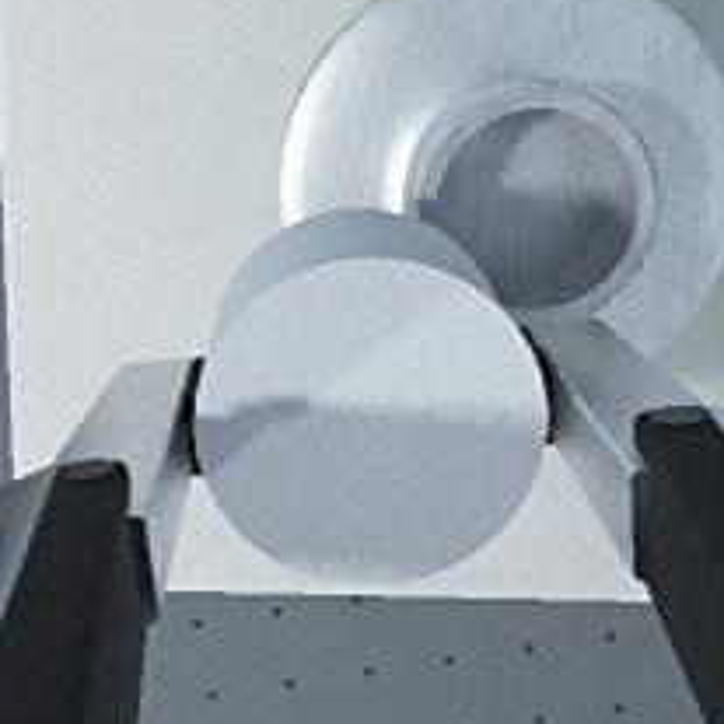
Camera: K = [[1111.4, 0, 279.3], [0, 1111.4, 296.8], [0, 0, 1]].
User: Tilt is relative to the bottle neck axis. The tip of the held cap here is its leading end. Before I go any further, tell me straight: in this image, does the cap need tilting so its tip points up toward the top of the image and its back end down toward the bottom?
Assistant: No
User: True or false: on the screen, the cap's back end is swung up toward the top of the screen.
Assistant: False
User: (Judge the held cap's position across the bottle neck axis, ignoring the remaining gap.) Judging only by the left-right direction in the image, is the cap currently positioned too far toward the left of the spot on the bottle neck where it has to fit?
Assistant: Yes
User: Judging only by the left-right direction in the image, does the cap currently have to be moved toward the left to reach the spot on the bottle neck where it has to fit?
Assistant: No
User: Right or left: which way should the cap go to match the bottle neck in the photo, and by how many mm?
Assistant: Right, 25.0 mm
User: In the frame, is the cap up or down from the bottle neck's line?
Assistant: It's down from the line in the frame.
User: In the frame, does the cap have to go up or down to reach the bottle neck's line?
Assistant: It has to go up in the frame.
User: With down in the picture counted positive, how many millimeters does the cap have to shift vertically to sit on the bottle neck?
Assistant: -17.2 mm
